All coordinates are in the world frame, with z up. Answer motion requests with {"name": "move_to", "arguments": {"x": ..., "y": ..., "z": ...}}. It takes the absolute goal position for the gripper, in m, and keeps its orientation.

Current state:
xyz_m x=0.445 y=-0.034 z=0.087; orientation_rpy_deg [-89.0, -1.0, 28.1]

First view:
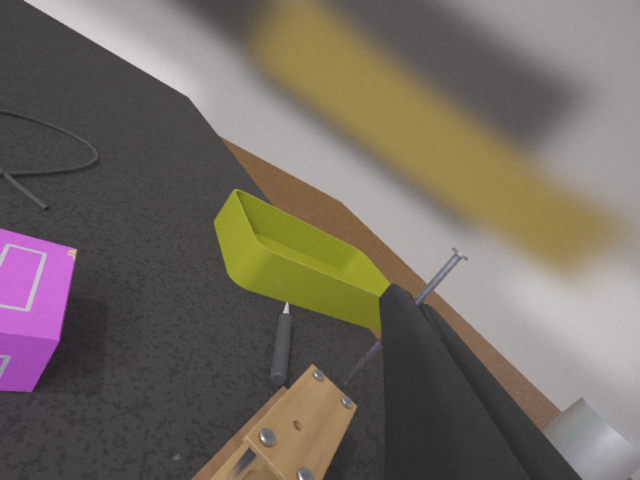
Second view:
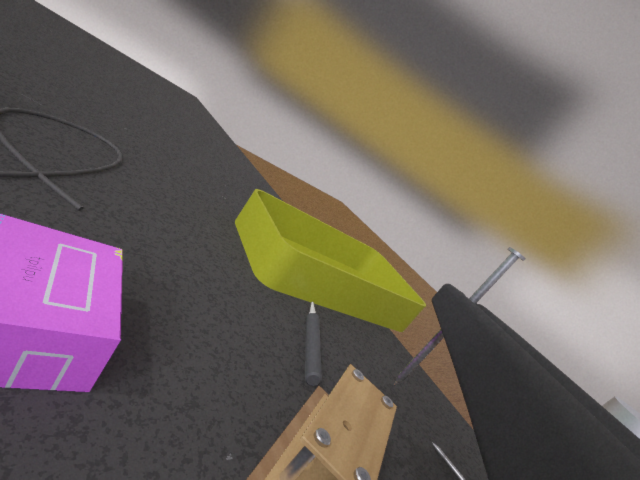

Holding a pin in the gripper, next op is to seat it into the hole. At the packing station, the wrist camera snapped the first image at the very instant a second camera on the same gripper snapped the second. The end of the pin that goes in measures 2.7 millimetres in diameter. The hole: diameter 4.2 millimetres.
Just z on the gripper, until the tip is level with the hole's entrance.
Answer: {"name": "move_to", "arguments": {"x": 0.445, "y": -0.034, "z": 0.064}}

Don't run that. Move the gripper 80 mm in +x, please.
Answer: {"name": "move_to", "arguments": {"x": 0.525, "y": -0.034, "z": 0.087}}
